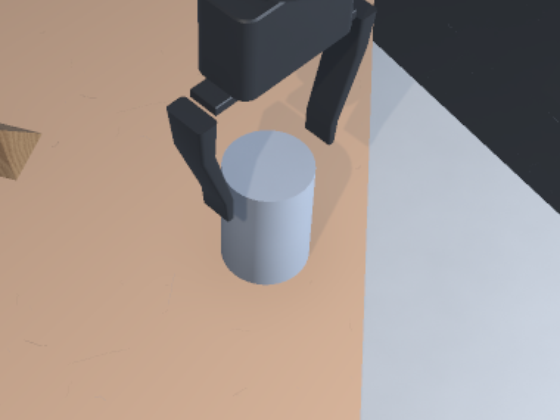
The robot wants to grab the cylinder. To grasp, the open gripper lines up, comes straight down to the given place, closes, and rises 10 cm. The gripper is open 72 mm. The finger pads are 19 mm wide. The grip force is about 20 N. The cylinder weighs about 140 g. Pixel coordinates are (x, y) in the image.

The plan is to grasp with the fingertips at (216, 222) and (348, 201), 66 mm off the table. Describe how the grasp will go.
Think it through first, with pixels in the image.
Way in: clear.
The fingers overlap it by 8 mm from their tips.
They meet a corner or a slope.
That's too steep for friction to hold.
Answer: It slips out as the fingers close.
